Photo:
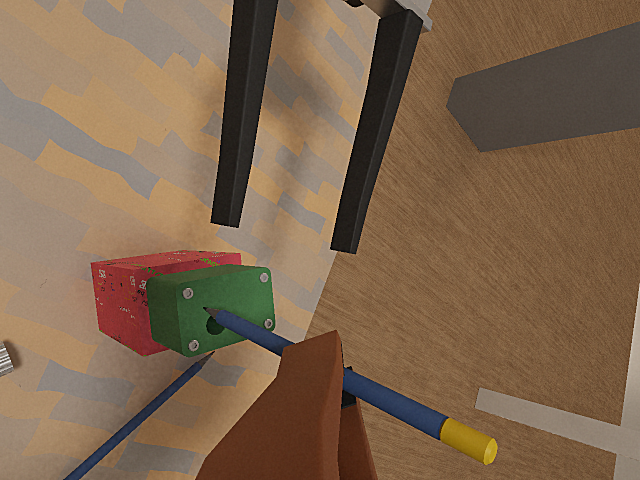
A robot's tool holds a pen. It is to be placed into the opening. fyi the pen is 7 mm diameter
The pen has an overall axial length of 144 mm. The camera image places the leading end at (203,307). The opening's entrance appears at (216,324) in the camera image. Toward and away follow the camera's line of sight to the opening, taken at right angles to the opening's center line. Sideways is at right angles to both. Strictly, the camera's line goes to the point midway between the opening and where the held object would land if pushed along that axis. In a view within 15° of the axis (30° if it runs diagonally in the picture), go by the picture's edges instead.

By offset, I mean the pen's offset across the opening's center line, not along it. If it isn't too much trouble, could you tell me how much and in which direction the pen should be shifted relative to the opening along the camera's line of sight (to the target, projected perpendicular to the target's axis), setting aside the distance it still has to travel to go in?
9.9 mm away from the camera

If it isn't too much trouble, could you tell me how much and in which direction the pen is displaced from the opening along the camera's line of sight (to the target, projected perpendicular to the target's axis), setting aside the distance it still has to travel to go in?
9.9 mm toward the camera

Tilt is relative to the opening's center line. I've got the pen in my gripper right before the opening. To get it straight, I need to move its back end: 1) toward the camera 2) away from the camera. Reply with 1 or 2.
1

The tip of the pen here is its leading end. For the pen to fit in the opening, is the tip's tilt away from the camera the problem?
No

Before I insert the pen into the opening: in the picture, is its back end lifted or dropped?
Dropped

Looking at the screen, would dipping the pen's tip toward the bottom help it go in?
Yes
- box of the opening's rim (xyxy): [206, 313, 225, 335]
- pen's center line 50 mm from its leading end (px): (267,339)
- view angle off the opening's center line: 30 degrees
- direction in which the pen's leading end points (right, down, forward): [-0.71, -0.16, 0.68]
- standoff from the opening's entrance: 0.2 mm
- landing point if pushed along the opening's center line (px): (203,307)
